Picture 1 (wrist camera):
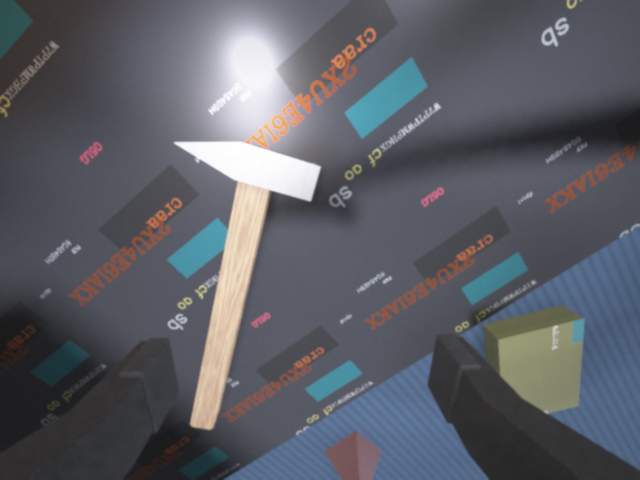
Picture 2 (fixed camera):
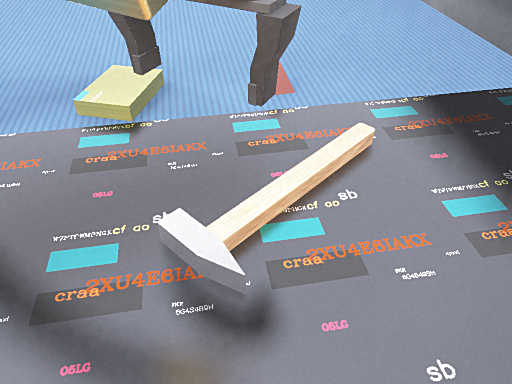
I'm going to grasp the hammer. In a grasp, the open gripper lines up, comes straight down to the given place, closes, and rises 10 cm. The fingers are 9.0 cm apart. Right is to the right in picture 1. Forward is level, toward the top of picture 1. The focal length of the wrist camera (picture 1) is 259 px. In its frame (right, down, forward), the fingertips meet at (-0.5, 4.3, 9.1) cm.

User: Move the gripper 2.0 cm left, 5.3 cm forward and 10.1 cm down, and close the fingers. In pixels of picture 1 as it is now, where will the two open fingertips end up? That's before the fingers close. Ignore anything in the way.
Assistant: (205, 181) and (343, 183)

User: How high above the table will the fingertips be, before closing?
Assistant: 1.1 cm

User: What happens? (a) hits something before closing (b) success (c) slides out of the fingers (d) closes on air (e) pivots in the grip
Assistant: b

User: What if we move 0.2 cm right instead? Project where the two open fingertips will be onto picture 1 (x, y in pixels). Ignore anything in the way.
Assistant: (181, 365) and (436, 360)

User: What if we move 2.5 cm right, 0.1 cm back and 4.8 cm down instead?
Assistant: (268, 294) and (436, 293)

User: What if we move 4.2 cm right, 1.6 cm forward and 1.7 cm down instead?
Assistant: (298, 295) and (517, 293)

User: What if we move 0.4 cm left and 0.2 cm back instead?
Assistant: (163, 370) and (418, 365)
